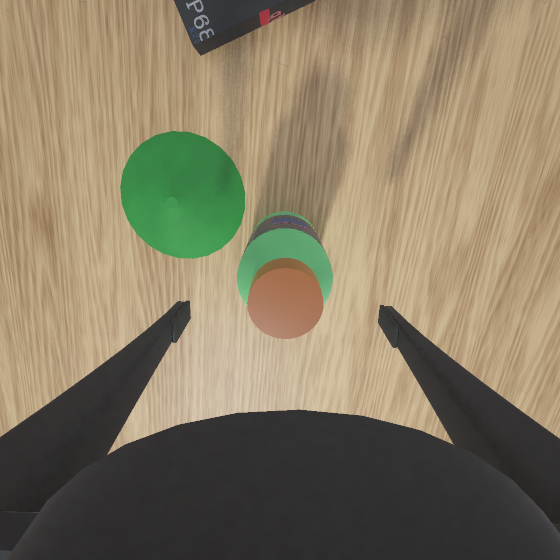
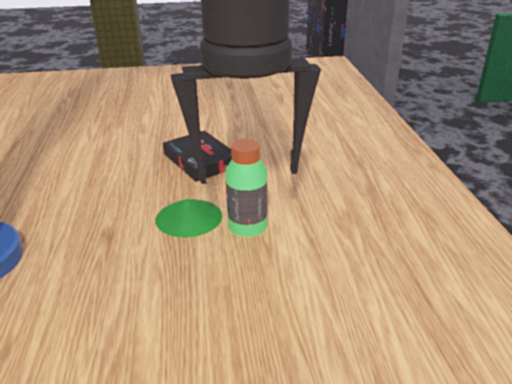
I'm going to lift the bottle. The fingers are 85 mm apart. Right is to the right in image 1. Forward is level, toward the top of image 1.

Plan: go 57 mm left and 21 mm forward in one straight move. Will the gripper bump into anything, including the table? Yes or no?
Yes
